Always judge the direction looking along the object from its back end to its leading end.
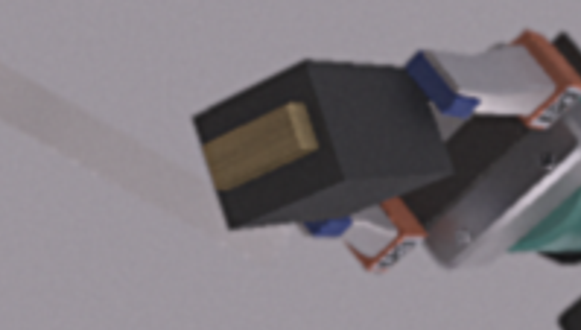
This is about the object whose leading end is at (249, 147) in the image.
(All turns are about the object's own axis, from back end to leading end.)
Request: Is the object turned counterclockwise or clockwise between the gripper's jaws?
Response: counterclockwise
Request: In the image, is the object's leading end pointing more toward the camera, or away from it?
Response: toward
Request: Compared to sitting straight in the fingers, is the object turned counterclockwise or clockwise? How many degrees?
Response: counterclockwise, 21°
